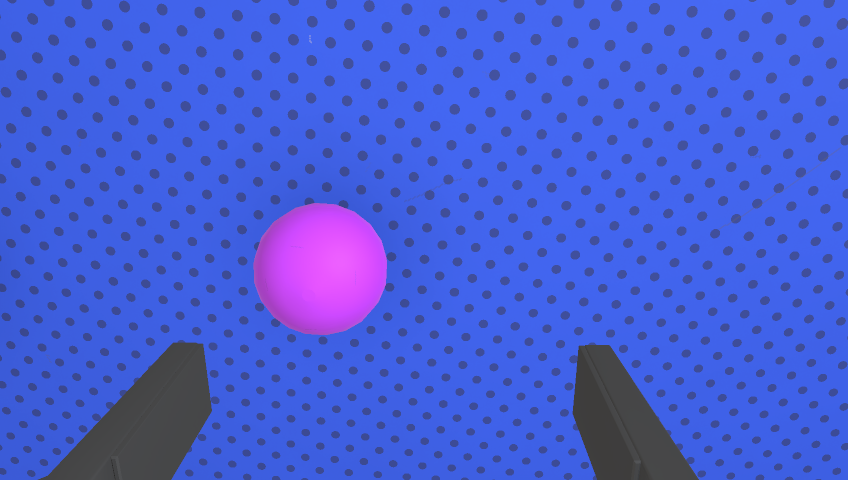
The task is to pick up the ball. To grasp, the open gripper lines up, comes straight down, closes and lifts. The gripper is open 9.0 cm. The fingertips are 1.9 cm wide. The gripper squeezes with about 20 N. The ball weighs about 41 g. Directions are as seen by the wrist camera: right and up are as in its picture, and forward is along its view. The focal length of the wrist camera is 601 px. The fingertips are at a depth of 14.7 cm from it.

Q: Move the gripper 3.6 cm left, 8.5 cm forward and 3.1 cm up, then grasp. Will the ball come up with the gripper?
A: Yes.

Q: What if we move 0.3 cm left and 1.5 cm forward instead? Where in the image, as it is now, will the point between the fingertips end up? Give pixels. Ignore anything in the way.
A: (382, 365)
